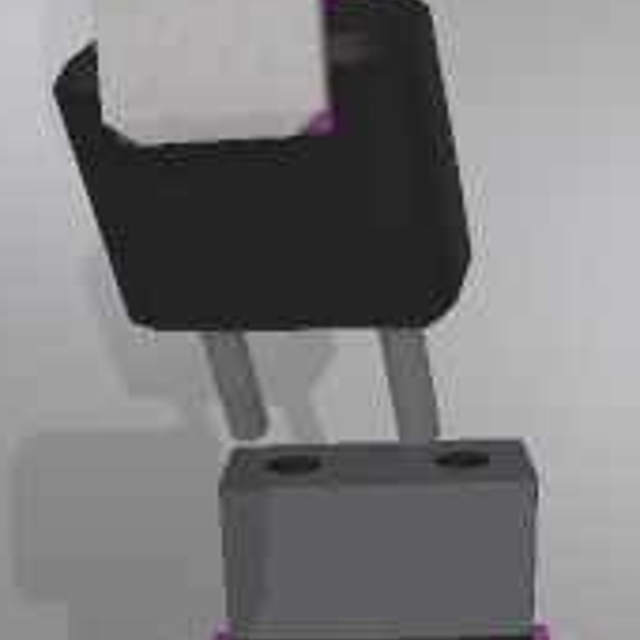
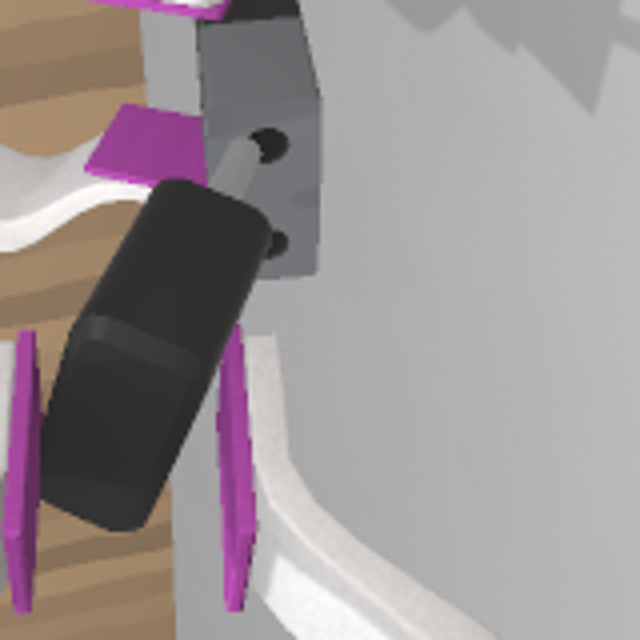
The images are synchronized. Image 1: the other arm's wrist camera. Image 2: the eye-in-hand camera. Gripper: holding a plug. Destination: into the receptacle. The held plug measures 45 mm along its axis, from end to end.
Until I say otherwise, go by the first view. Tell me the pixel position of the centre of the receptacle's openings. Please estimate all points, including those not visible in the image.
(377, 462)
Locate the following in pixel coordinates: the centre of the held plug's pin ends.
(333, 434)
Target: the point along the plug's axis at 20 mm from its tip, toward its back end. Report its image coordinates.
(294, 271)
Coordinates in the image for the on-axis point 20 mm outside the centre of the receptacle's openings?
(371, 285)
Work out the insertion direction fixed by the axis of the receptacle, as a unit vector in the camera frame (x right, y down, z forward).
[0.07, 0.97, 0.24]
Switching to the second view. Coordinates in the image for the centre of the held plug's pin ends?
(227, 203)
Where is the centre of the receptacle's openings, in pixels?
(266, 197)
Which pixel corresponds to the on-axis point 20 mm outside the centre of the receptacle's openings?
(281, 306)
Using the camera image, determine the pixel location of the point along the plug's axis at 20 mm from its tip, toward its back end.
(180, 298)
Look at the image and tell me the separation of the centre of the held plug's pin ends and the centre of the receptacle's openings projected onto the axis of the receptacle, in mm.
5
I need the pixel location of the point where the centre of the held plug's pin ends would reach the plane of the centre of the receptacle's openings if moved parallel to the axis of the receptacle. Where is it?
(224, 177)
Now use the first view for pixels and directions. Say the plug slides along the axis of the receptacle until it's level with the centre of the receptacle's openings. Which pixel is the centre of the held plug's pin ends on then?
(335, 481)
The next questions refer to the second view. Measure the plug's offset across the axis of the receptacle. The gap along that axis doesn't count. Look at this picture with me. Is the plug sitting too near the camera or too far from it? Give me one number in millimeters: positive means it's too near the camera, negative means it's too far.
+5 mm
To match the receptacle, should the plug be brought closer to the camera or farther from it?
Farther
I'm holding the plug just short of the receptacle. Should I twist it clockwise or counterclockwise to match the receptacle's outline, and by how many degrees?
Counterclockwise, 17 degrees.
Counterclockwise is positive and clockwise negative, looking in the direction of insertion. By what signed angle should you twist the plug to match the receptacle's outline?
+17°
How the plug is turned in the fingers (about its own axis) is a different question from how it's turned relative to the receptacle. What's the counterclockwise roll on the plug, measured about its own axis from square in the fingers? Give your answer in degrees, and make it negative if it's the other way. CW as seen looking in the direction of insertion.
-14
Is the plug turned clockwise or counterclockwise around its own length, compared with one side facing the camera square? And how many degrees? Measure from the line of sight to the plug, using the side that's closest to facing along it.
5° counterclockwise
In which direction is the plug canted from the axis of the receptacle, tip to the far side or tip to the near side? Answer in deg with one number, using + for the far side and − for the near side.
+10
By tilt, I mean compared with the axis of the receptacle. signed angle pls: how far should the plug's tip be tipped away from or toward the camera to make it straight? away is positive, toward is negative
-10°
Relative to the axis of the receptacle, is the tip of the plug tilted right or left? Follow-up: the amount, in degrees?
20° right
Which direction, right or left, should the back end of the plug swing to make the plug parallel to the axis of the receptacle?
Right
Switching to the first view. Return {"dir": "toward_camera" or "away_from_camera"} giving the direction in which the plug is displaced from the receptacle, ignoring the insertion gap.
{"dir": "toward_camera"}
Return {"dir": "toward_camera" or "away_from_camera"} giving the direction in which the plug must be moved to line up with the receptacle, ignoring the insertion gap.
{"dir": "away_from_camera"}
